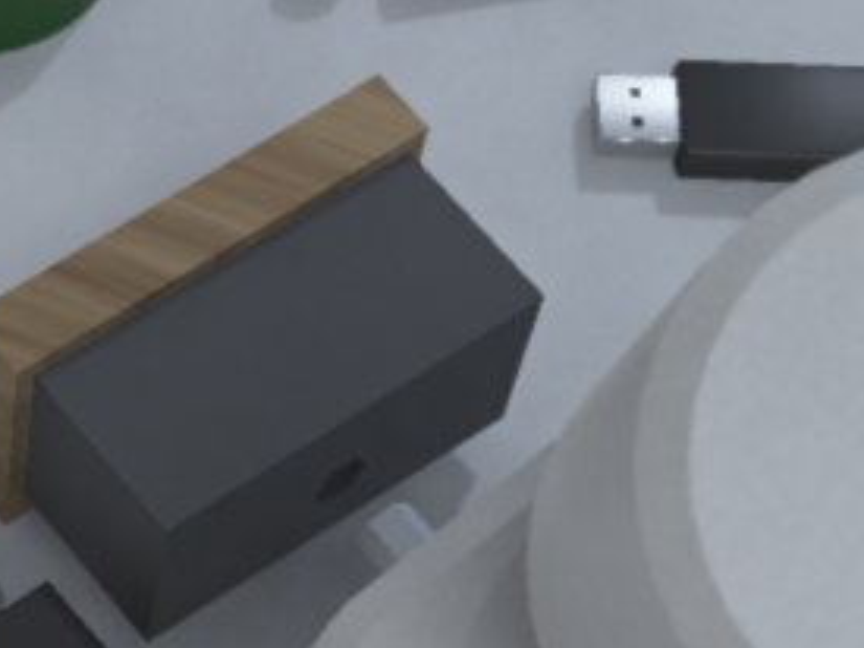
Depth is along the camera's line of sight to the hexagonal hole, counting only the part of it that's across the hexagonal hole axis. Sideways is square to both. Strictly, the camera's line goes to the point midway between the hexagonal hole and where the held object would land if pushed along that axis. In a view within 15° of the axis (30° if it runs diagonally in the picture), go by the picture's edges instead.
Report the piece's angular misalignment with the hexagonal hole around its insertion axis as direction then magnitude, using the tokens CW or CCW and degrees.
CCW 16.6
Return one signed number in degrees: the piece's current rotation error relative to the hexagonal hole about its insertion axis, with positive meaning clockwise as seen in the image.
-16.6
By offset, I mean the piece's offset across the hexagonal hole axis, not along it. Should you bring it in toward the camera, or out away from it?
Out away from it
